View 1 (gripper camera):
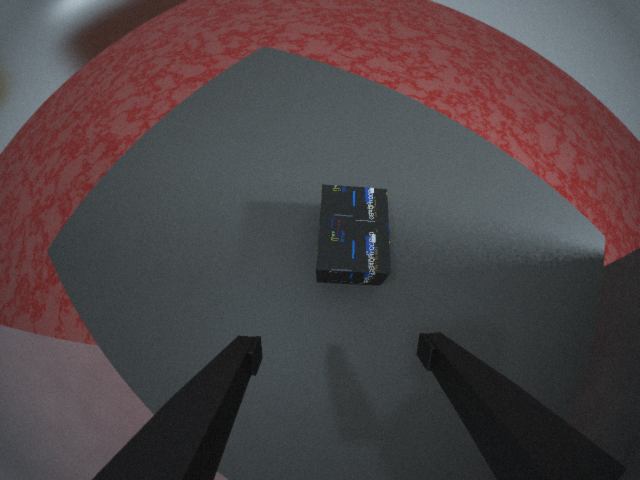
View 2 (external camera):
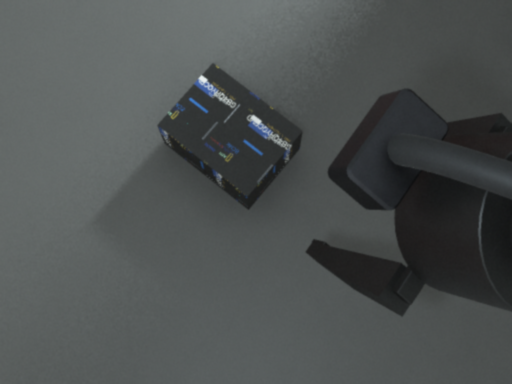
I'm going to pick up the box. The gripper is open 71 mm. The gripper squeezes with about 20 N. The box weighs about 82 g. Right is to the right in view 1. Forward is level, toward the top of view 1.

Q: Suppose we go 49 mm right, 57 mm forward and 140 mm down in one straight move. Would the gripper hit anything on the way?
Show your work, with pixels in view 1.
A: Path of the gripper's tip: (341, 348) to (378, 290)
Height above the table: 170 mm to 30 mm
Nothing is in the way.
Answer: No
